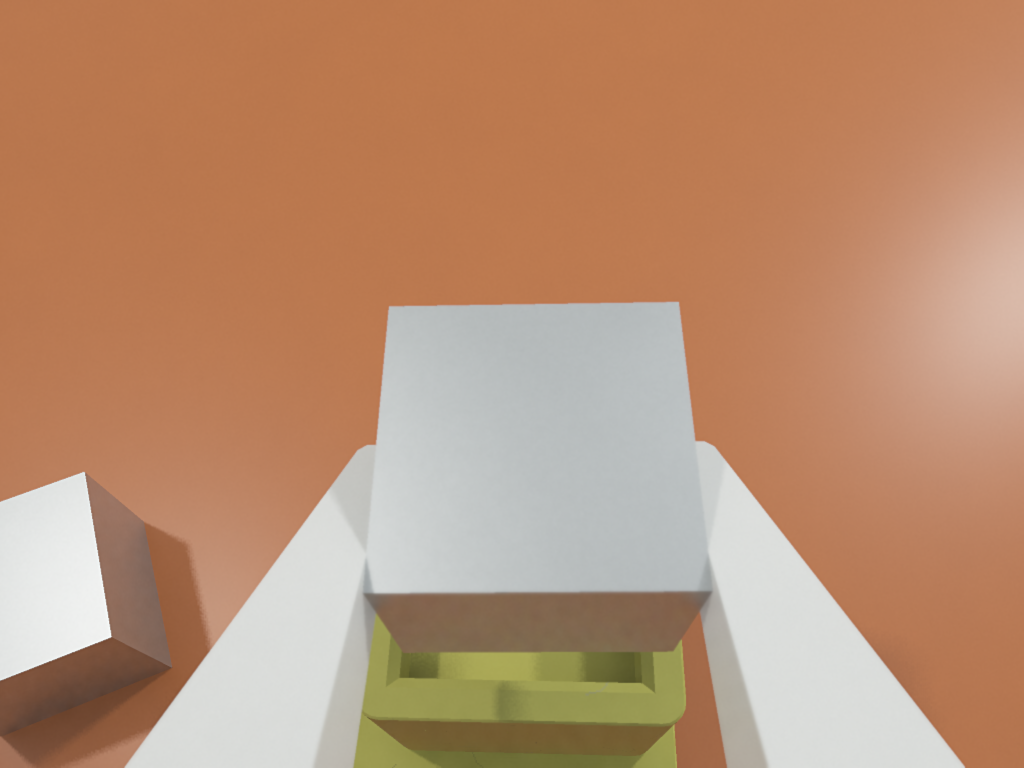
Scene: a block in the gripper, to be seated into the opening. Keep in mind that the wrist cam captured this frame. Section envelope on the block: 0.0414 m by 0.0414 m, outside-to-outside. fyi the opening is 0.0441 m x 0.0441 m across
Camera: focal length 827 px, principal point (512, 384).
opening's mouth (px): (522, 558)
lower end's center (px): (535, 523)
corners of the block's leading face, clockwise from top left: (418, 414), (651, 411), (673, 651), (403, 652)
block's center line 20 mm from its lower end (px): (535, 475)
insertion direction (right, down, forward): [0.03, 0.49, 0.87]
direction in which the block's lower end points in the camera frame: [0.03, 0.49, 0.87]
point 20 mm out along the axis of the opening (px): (520, 522)
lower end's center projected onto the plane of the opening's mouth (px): (536, 567)
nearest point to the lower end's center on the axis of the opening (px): (519, 513)

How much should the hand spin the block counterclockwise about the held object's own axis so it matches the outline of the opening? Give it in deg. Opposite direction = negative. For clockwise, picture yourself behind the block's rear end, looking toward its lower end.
-1

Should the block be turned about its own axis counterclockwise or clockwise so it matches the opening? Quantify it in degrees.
clockwise, 1°

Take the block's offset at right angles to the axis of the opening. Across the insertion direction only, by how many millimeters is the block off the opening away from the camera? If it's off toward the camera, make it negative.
-1.9 mm

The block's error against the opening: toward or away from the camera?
Toward

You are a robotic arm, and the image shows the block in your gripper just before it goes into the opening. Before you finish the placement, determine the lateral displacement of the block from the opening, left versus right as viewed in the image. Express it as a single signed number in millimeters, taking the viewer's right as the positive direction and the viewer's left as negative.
+2.7 mm

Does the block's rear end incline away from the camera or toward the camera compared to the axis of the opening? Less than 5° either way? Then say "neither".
neither
